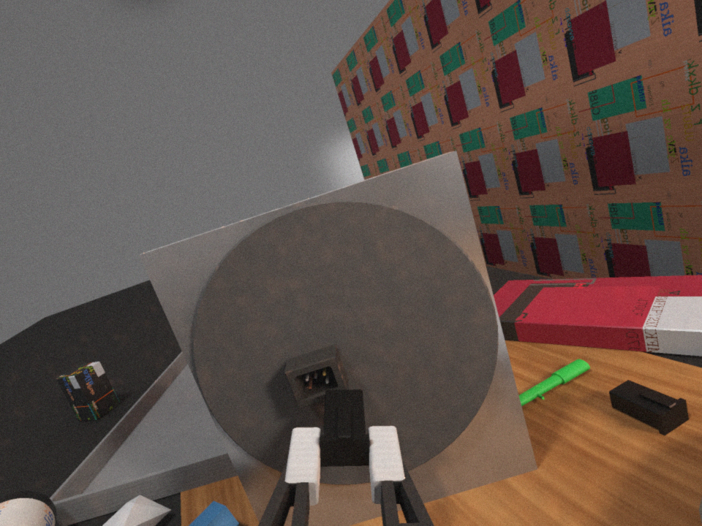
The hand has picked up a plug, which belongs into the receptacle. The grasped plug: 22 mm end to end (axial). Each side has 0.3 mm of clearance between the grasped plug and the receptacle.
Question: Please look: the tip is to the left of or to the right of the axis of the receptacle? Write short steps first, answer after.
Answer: Tip at (344, 400), receptacle at (316, 383)
Gap along the axis ≈ 2.5 mm
Pushed straight in, it lands at (344, 396)
Its miss has a component of 27.4 px to the right
Scale that way ≈ 3.04 px/mm
Offset = 27.4 / 3.04 = 9.0 mm
Final answer: right
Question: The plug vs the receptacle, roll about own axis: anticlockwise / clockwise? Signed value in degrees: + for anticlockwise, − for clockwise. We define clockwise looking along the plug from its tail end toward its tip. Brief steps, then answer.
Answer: Across its tip, its midline runs from (325, 400) to (362, 399)
Matched to the receptacle, that would run from (326, 405) to (361, 395)
So it's rolled about 17° clockwise
Final answer: -17
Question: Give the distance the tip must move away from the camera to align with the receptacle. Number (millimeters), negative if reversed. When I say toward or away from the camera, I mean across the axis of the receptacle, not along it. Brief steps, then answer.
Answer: Tip at (344, 400), receptacle at (316, 383)
Gap along the axis ≈ 2.5 mm
Pushed straight in, it lands at (344, 396)
Its miss has a component of 12.1 px further from the camera
Scale that way ≈ 2.76 px/mm
Offset = 12.1 / 2.76 = 4.4 mm
Final answer: -4.4
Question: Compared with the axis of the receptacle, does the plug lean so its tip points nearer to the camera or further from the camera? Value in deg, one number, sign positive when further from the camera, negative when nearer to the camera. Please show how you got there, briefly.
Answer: If it were straight, the plug would be seen about 31° from end-on
It's seen about 38° from end-on
Its tail end leans 38 - 31 = 7° further from the camera, so its tip points nearer to the camera
Final answer: -7
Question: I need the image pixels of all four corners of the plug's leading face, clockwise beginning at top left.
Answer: (325, 389), (362, 388), (362, 410), (325, 411)
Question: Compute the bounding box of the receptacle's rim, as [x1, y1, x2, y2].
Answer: [293, 365, 339, 401]
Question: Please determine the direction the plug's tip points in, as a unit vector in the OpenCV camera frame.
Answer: [-0.02, -0.33, 0.94]
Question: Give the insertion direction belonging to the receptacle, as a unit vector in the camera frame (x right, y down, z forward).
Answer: [-0.04, -0.21, 0.98]
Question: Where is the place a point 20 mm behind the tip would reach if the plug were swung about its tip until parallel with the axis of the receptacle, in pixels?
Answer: (345, 439)
